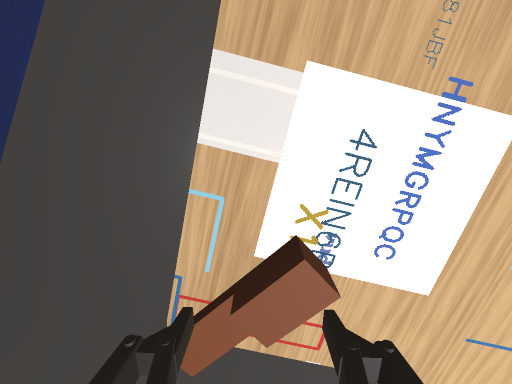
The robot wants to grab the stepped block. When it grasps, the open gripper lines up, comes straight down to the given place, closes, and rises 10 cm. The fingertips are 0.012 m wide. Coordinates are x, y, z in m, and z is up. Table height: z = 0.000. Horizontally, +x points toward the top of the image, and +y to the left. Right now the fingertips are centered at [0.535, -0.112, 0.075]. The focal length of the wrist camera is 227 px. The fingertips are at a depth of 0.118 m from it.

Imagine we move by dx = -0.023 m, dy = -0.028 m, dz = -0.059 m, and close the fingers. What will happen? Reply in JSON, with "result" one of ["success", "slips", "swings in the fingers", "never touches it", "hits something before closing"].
{"result": "hits something before closing"}

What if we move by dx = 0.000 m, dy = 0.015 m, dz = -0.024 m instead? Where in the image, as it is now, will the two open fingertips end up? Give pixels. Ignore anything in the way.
[180, 285] and [287, 287]
